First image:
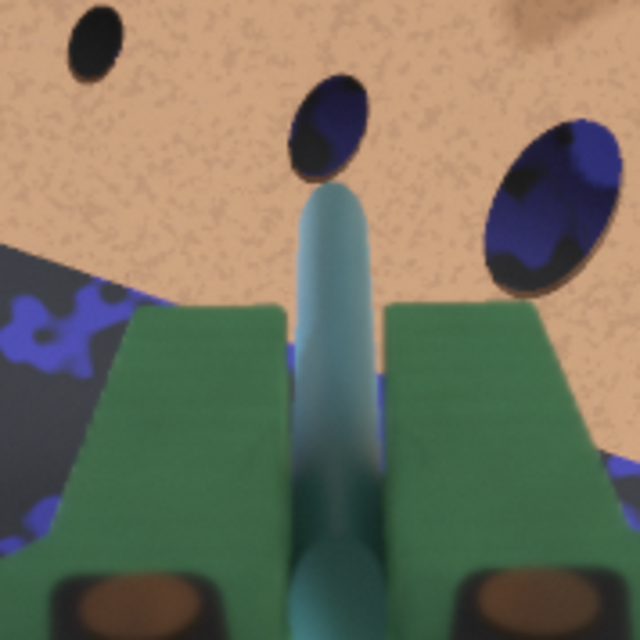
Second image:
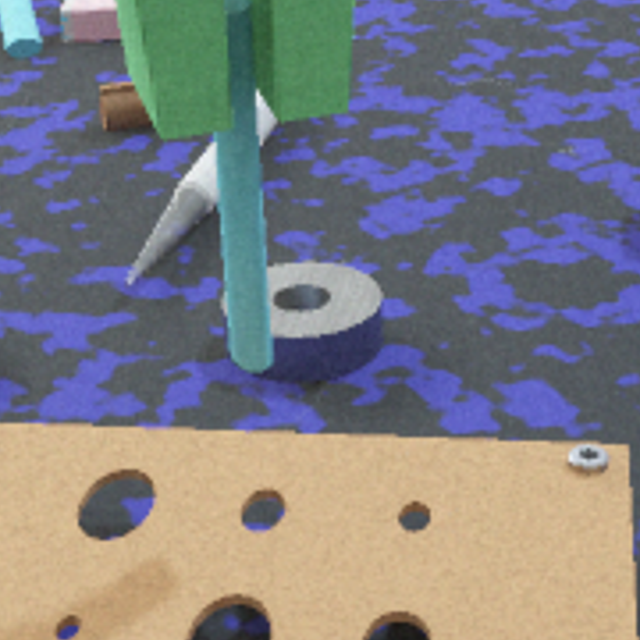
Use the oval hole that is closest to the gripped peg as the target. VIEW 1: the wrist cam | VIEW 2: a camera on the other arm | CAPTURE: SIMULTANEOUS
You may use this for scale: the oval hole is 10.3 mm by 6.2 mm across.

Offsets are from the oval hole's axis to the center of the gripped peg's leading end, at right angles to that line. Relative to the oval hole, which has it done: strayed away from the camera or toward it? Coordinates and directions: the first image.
toward
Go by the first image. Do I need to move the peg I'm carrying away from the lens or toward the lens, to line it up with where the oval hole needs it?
I need to move it away from the lens.
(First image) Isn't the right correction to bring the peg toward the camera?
No
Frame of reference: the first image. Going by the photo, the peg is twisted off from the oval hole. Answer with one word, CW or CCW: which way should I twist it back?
CW
